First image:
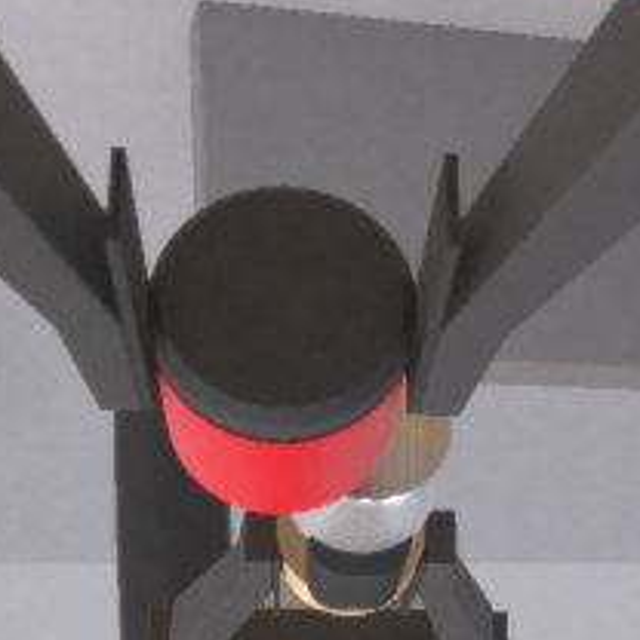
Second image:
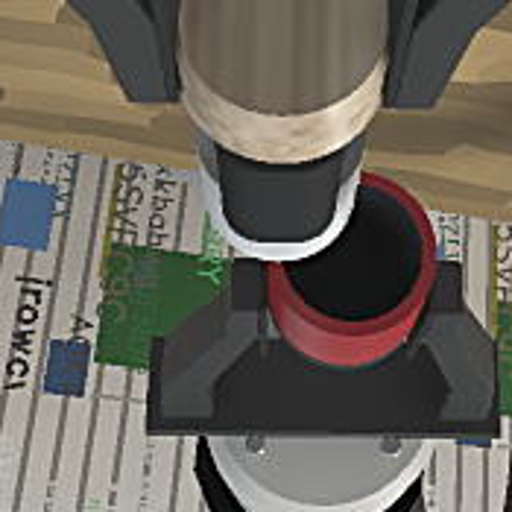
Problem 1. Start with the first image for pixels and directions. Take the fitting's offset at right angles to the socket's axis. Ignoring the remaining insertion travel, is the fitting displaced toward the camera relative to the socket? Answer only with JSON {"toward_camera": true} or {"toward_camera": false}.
{"toward_camera": false}
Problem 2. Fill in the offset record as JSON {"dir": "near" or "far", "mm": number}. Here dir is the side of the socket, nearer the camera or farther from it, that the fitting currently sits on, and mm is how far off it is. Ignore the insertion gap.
{"dir": "far", "mm": 6}
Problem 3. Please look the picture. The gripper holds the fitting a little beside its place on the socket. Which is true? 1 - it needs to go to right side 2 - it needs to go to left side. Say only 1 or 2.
2
